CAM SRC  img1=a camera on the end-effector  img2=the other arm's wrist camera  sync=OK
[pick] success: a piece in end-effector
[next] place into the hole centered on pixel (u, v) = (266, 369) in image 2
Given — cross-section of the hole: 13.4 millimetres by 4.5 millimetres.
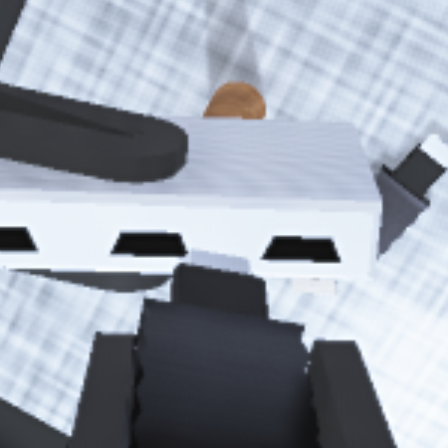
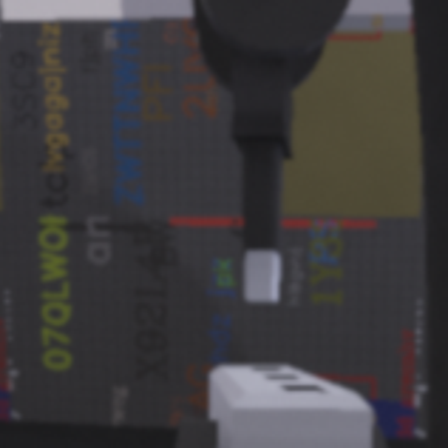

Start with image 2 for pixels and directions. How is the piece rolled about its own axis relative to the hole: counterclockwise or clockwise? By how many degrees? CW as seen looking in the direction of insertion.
9° clockwise

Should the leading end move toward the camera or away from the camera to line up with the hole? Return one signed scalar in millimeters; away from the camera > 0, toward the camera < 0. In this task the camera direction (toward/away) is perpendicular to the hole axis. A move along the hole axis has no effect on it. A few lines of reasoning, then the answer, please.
Image 2: leading end at [261, 300], hole at [266, 369]
Image 1: leading end at [217, 263], hole at [301, 249]
Let g be the gap along the axis, d the offset away from image 2's camera, and s the offset to the right in image 2
s ≈ -0.8 mm
In image 2 it looks 9.7 mm out along the axis: 1.0 g + 0.04 d = 9.7
In image 1 it looks -13.2 mm across the axis (right is positive): 0.95 d - 0.31 s = -13.2
Solving: g = 10.3 mm, d = -14.2 mm
=> +14.2

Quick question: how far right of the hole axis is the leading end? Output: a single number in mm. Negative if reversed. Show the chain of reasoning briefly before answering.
Leading end at [261, 300], hole at [266, 369]
Gap along the axis ≈ 10.2 mm
Pushed straight in, it lands at [261, 373]
Its miss has a component of 5.2 px left
Scale that way ≈ 6.76 px/mm
Offset = 5.2 / 6.76 = 0.8 mm
=> -0.8
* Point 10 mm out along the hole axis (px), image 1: [307, 277]
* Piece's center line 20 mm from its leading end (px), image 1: [219, 328]
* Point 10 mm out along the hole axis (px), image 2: [267, 304]
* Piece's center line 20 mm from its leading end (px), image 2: [263, 160]
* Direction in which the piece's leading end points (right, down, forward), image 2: [-0.01, 1.00, -0.06]
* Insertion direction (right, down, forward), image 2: [-0.01, 1.00, -0.06]
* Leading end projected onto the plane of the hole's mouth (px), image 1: [216, 235]

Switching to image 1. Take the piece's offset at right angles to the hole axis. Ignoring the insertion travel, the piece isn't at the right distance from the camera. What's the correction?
Move it farther from the camera.
